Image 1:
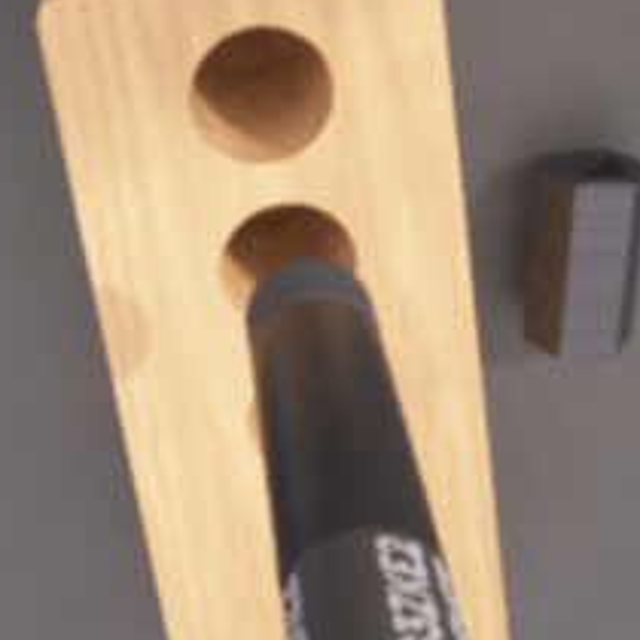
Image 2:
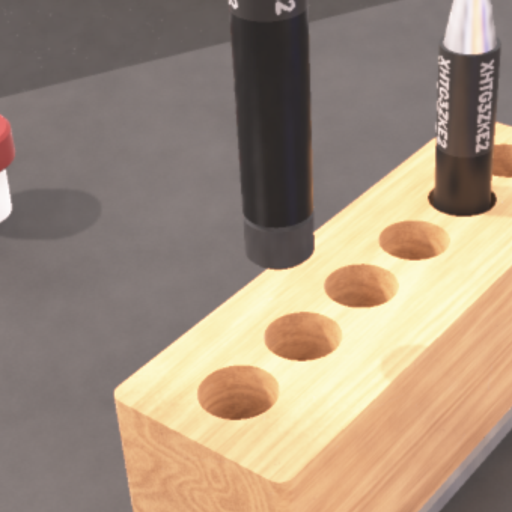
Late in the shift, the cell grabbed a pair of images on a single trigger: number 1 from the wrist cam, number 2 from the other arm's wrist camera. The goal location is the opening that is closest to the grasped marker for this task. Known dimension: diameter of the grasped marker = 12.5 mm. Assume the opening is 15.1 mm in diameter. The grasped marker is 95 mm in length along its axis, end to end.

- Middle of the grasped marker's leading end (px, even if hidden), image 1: x=308, y=313
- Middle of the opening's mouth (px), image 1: x=288, y=266
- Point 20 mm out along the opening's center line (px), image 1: x=304, y=349
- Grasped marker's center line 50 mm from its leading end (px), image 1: x=371, y=623
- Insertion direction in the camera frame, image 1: [0.04, -0.47, 0.88]
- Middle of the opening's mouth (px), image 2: x=303, y=335
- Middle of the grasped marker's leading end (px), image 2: x=280, y=253
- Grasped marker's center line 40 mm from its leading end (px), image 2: x=270, y=47
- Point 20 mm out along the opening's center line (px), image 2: x=299, y=249
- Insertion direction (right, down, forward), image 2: [0.05, 0.81, 0.59]
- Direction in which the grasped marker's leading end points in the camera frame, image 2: [0.04, 0.81, 0.58]
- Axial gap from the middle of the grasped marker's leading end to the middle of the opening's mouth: 21.5 mm
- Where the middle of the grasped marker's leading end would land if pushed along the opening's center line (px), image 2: x=285, y=346
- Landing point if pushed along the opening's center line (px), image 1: x=290, y=227
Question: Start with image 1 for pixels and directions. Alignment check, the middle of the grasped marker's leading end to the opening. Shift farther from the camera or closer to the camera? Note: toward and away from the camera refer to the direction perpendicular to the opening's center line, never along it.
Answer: Farther
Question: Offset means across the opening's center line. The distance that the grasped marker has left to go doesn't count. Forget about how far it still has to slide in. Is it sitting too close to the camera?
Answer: Yes
